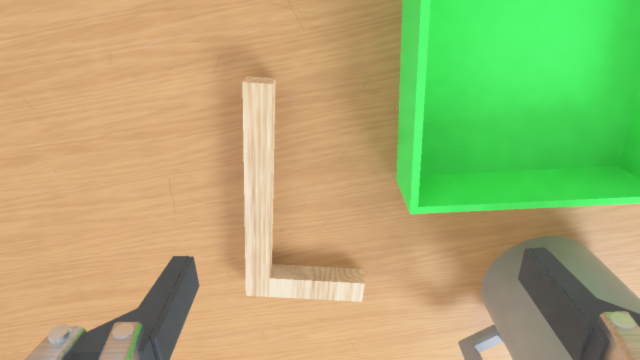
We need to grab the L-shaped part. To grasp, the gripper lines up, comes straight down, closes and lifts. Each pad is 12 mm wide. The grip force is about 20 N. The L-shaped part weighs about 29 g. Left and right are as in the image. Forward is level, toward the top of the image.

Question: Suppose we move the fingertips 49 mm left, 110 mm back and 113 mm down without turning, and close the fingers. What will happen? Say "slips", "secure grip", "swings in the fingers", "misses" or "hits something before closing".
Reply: hits something before closing

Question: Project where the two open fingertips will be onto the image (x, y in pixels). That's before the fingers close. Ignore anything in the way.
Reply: (192, 295) and (340, 291)
